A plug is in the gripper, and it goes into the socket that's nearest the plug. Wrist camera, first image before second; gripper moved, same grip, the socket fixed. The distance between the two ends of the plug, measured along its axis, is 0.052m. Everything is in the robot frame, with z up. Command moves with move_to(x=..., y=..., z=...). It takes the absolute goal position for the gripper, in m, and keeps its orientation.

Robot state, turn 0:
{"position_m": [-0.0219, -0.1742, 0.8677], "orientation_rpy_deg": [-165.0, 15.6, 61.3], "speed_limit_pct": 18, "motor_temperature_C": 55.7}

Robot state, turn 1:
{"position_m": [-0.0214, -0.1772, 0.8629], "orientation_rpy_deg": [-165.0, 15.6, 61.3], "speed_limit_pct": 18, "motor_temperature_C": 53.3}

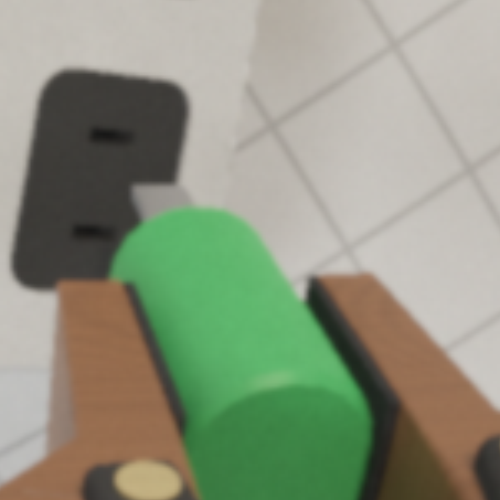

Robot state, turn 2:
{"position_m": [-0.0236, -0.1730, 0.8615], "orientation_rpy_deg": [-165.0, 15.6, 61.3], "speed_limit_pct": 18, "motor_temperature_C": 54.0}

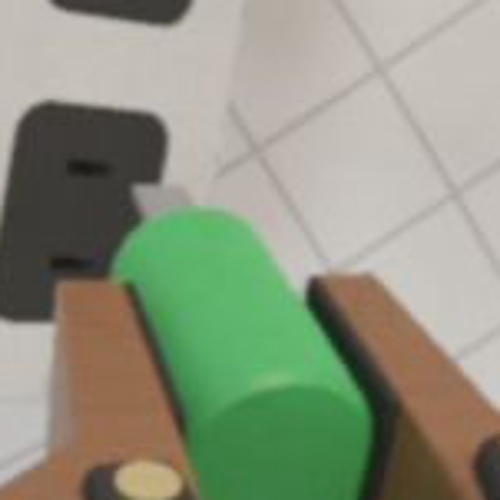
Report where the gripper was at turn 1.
[-0.0214, -0.1772, 0.8629]

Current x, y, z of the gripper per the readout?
[-0.0236, -0.1730, 0.8615]

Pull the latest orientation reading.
[-165.0, 15.6, 61.3]
